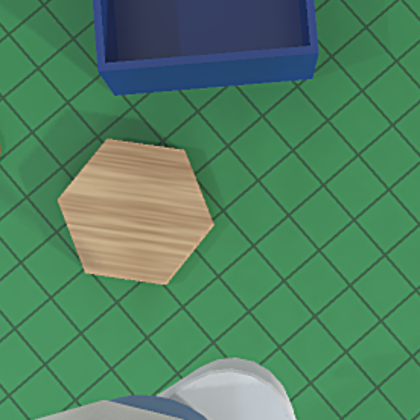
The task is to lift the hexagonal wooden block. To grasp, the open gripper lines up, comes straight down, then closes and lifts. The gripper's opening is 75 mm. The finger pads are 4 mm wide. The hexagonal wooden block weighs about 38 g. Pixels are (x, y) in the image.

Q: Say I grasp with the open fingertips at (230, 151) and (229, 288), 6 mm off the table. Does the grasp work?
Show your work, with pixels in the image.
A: Way in: clear.
Between the pads: nothing. They close 7 mm to the side of it.
Answer: No
